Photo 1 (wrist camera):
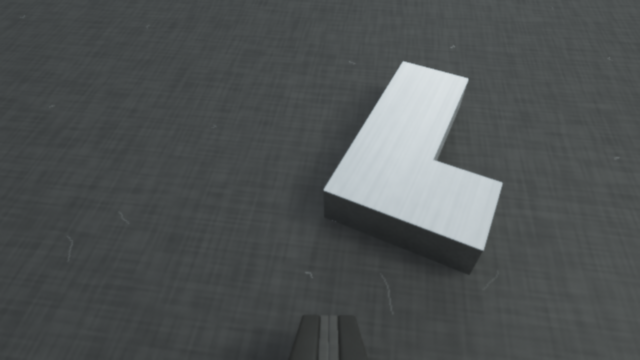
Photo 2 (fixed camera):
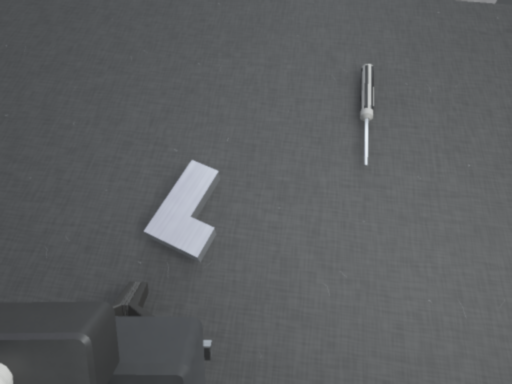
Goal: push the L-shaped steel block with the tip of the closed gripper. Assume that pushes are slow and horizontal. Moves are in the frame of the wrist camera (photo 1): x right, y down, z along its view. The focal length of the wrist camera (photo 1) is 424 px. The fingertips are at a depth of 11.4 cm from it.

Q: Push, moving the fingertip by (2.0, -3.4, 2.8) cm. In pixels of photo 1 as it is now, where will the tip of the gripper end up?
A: (386, 200)

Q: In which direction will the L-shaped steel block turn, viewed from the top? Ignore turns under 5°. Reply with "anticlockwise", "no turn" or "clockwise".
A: no turn

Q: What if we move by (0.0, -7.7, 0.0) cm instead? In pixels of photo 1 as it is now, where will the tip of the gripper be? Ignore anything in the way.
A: (328, 49)

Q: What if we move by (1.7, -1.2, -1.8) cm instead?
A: (406, 309)
